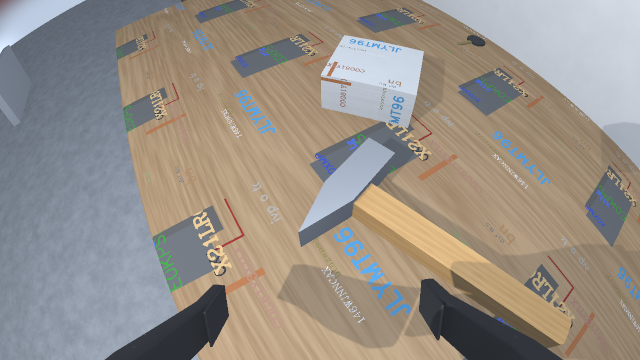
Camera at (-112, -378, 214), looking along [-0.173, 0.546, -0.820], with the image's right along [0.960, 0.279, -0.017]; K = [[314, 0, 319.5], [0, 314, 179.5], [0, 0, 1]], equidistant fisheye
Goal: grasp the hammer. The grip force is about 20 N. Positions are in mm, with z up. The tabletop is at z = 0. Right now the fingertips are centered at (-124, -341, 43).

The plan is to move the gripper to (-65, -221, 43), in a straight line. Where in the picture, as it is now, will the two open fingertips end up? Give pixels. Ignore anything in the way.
(374, 159) and (505, 158)

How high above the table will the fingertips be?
43 mm

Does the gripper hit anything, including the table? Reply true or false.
false
